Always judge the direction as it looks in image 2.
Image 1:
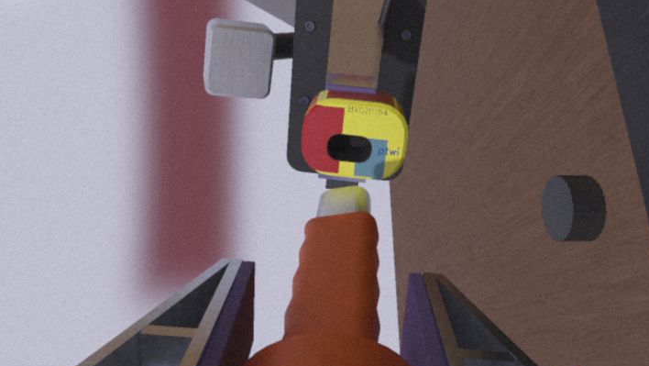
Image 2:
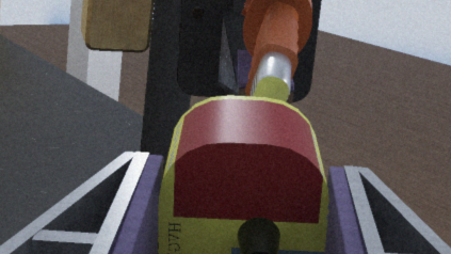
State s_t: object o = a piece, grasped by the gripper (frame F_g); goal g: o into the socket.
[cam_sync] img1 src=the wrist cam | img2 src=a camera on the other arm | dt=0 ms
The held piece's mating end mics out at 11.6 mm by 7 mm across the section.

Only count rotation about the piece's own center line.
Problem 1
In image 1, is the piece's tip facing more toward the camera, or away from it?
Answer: Away

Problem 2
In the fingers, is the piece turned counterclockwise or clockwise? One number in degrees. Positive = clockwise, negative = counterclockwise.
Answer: 14.3

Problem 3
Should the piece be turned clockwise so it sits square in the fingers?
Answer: No

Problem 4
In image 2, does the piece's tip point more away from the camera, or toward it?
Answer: Toward
